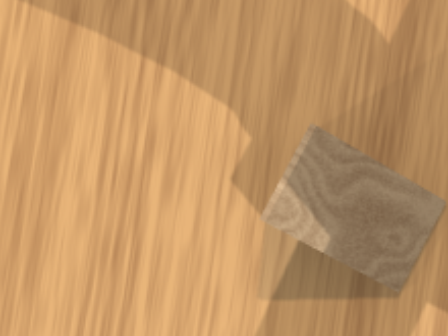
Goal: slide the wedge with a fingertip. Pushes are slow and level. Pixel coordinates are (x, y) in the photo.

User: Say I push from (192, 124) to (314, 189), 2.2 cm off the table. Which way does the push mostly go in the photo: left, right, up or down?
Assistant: right

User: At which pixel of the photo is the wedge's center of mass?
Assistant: (336, 200)

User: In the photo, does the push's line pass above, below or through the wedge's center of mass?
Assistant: Through it

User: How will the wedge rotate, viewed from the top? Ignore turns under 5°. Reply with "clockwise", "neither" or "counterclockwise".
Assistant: neither
